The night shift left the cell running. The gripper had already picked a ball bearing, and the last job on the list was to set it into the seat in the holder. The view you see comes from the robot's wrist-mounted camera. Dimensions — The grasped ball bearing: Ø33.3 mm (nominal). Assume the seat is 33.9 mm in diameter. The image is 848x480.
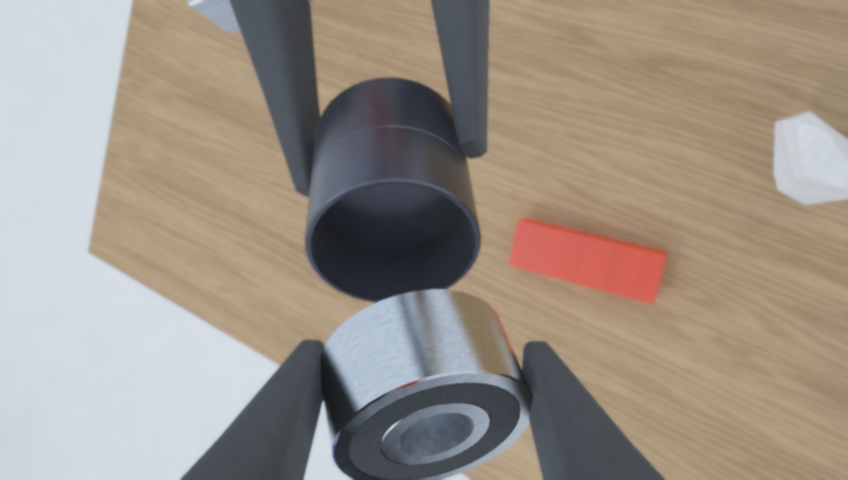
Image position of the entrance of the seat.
[393, 248]
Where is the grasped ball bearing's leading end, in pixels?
[413, 353]
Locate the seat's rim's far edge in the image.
[396, 301]
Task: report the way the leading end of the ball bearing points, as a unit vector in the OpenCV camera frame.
[-0.24, -0.67, 0.70]
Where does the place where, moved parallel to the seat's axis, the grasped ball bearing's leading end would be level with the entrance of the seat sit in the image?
[406, 251]
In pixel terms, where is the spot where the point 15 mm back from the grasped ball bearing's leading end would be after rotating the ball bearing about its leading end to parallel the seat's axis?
[417, 431]
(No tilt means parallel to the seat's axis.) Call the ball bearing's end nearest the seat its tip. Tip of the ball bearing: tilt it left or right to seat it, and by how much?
Right by 10°
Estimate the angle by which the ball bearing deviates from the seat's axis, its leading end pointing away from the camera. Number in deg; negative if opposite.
1
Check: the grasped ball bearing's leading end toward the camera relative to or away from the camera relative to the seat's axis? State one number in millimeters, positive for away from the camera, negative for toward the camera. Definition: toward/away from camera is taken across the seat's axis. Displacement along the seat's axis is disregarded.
1.0
